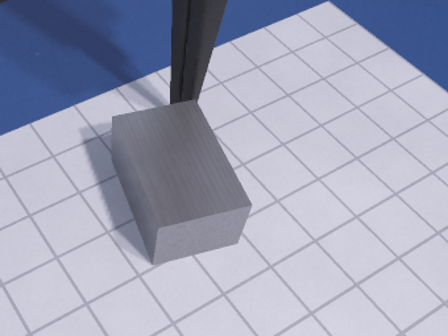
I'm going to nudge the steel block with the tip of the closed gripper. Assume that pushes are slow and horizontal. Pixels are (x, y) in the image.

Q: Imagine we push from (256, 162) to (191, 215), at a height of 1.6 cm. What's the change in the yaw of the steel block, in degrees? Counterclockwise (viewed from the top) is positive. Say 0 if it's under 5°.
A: -35

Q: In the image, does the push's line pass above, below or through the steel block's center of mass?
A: Below it

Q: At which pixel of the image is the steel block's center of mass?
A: (174, 180)
